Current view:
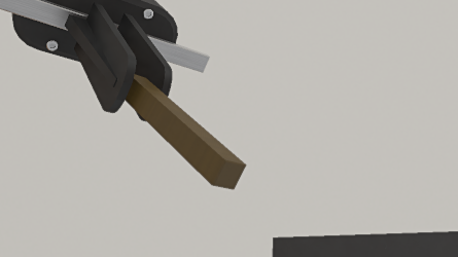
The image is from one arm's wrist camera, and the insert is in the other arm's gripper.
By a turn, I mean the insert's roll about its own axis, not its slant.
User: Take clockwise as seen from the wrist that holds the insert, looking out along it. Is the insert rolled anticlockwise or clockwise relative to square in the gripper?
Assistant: Anticlockwise
